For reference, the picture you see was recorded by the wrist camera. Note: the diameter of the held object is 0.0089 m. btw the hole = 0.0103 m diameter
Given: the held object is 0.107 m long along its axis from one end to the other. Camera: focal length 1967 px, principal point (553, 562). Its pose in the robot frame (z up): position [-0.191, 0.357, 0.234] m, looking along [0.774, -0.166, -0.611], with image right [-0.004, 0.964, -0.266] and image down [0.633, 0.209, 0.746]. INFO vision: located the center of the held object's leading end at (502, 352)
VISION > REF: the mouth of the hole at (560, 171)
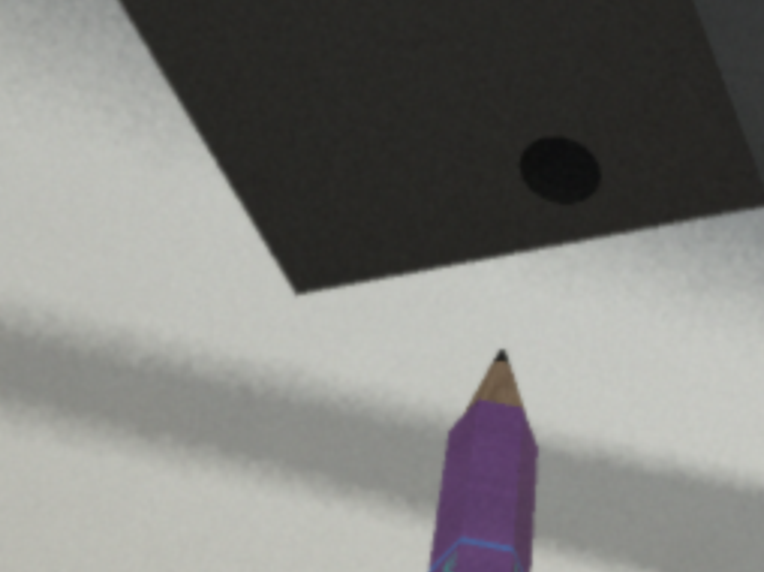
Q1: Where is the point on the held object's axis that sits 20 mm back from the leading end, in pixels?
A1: (494, 432)
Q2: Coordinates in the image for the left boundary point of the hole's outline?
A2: (520, 157)
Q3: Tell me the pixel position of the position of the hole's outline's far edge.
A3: (550, 201)
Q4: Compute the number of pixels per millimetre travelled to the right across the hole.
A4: 8.1
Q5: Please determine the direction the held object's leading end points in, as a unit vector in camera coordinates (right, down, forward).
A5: [0.02, -0.49, 0.87]
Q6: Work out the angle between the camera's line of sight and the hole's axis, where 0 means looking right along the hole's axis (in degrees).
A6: 39
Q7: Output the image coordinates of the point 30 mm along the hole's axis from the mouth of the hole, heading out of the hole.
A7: (506, 333)
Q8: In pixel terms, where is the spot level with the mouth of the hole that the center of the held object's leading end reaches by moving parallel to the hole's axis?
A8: (575, 129)
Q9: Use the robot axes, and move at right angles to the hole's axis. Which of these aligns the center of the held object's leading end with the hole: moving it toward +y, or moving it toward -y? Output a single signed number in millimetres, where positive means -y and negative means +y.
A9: 1.8
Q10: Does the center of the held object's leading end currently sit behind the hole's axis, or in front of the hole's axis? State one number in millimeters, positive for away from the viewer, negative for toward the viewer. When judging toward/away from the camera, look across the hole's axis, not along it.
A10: -6.8
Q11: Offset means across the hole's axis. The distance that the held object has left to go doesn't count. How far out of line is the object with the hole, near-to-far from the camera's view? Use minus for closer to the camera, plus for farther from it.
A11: -6.8 mm
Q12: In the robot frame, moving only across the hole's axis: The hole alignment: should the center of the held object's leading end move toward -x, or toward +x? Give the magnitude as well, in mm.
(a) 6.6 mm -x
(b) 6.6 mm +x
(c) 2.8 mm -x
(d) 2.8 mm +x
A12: b
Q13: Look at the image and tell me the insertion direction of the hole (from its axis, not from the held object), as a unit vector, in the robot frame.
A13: [0.03, -0.06, -1.00]
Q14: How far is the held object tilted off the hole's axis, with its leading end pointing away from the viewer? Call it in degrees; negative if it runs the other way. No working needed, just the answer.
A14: 22
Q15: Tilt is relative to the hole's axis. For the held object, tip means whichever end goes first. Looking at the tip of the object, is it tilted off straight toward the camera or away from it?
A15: Away
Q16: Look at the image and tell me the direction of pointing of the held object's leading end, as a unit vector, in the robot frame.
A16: [0.37, -0.23, -0.90]
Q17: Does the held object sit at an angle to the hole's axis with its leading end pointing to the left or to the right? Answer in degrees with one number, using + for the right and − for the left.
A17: -5
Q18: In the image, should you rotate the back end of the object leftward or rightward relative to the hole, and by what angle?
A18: Leftward, 5°
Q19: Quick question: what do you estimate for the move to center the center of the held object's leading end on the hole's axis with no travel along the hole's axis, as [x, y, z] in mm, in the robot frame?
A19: [6.6, -1.8, 0.3]
